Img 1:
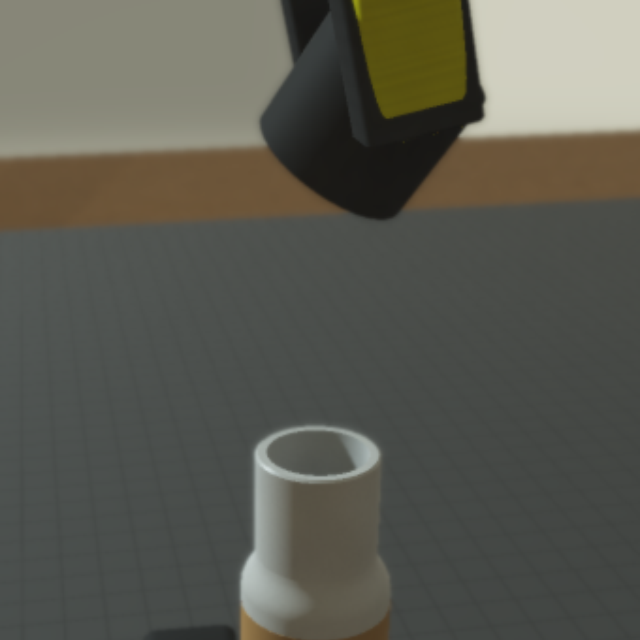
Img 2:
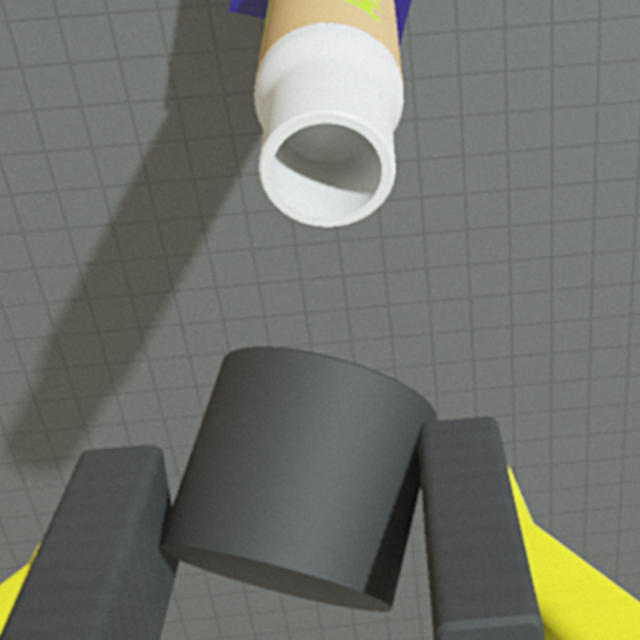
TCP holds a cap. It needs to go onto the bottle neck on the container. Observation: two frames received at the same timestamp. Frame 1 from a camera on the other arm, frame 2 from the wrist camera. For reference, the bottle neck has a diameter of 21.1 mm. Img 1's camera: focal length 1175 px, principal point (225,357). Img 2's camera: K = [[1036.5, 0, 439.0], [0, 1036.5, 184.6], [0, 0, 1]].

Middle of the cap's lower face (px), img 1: (330,164)
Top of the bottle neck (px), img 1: (318,452)
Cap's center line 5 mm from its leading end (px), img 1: (348,138)
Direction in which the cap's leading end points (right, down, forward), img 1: [-0.51, 0.68, 0.53]
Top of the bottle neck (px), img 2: (327,171)
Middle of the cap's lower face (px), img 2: (330,389)
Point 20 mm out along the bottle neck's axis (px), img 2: (325,244)
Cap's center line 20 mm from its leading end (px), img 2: (279,565)
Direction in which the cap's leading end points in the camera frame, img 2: [0.22, -0.86, 0.47]
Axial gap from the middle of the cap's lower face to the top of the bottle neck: 48.4 mm
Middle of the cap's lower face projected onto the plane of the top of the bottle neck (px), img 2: (333,177)
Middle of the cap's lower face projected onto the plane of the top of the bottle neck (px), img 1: (323,449)
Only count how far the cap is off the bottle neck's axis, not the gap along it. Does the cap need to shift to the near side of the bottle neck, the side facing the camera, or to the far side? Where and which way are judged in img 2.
near
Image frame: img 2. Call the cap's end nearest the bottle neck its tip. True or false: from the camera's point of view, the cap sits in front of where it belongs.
False
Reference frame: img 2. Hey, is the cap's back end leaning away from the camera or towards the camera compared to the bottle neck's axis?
Away
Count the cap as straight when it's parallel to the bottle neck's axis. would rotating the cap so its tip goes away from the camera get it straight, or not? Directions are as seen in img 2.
yes
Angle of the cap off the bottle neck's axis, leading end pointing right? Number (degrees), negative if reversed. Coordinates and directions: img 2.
14.6
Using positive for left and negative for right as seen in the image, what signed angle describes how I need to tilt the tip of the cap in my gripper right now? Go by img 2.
14.6°
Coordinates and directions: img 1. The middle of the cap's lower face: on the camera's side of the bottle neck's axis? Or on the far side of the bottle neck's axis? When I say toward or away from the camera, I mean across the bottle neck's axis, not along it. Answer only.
Far side
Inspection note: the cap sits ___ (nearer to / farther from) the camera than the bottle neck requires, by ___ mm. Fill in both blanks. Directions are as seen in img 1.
Farther from, 1.1 mm
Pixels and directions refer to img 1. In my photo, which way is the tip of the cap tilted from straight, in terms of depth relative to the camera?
Away from the camera
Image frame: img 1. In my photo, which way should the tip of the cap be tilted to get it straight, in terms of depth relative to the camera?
Toward the camera
